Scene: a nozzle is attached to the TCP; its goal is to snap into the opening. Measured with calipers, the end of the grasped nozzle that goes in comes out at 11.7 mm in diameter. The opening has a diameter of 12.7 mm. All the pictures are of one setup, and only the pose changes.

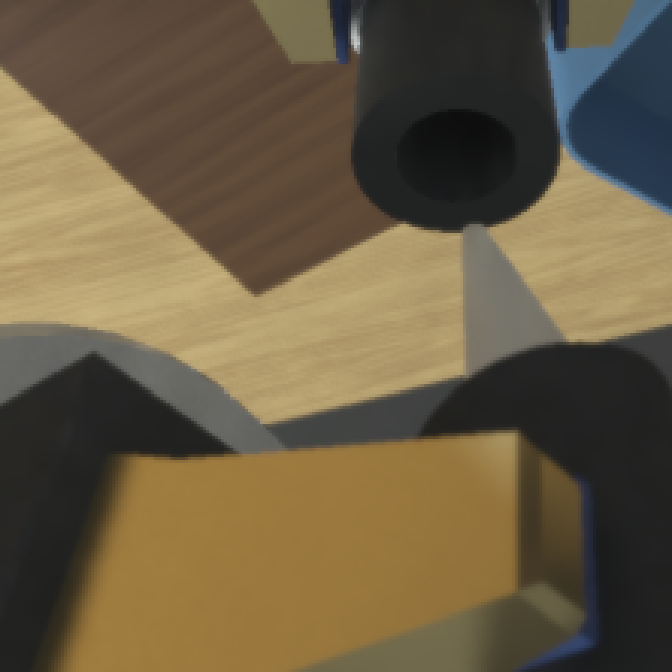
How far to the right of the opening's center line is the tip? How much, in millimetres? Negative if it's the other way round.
1
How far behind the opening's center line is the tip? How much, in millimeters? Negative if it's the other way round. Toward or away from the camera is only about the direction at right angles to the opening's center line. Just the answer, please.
-1
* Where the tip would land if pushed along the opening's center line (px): [468, 148]

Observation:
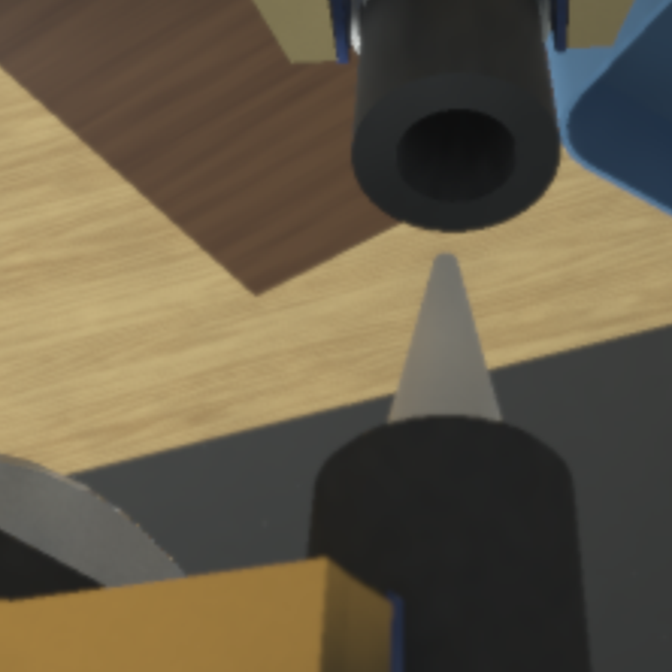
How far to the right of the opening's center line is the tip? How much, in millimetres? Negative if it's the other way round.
-2
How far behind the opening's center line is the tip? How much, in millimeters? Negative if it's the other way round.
4
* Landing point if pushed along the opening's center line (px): [443, 186]
